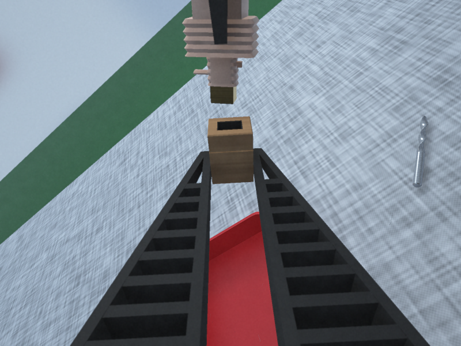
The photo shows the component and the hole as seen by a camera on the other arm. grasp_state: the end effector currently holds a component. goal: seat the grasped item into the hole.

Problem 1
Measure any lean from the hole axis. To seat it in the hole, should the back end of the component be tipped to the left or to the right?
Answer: left
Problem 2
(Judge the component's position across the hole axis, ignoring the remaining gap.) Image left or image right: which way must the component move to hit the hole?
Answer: Image right
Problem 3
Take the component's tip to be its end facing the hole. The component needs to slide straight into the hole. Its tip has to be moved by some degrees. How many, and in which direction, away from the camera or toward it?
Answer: 5 degrees, away from the camera.
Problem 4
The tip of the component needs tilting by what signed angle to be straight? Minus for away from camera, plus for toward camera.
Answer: -5°
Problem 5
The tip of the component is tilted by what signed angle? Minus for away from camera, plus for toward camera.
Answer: +5°
